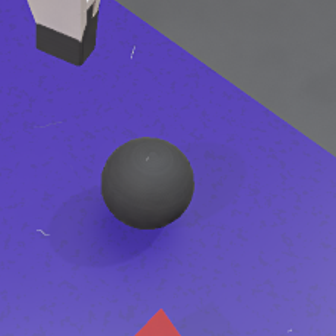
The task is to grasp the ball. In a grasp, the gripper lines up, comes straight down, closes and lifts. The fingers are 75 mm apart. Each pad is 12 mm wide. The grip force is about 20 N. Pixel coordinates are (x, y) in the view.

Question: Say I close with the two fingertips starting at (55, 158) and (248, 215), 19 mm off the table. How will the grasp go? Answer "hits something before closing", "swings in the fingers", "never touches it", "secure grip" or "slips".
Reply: secure grip
